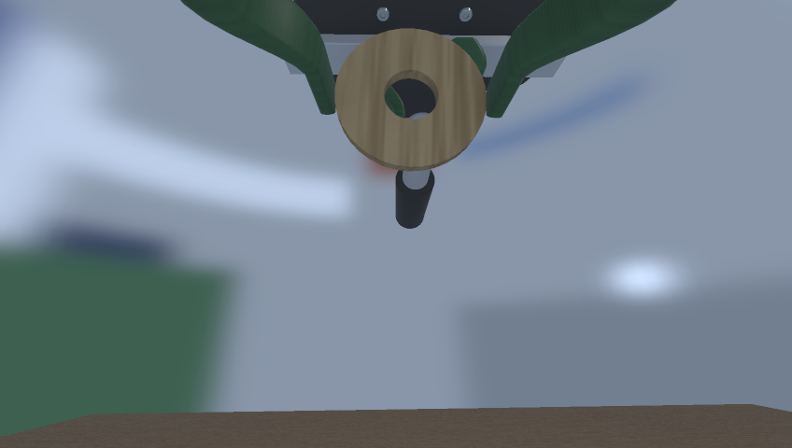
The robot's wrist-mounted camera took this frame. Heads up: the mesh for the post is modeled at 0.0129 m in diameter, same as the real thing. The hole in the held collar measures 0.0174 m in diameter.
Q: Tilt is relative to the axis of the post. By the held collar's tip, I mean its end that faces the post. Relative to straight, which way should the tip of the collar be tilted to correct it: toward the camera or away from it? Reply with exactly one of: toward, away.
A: toward
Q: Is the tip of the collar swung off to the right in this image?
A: No.
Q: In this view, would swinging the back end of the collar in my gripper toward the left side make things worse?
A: No
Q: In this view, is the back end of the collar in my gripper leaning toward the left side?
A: No
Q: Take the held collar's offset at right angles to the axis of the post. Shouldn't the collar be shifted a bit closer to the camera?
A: Yes
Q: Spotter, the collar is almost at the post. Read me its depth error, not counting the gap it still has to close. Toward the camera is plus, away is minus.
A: -3.0 mm
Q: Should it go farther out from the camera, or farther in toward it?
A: Farther in toward the camera, 3.0 mm.
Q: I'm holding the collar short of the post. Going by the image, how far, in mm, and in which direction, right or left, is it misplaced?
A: 5.4 mm, left
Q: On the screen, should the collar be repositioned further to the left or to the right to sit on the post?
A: It should be repositioned further to the right.
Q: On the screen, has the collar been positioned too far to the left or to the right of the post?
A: It has been positioned too far to the left.
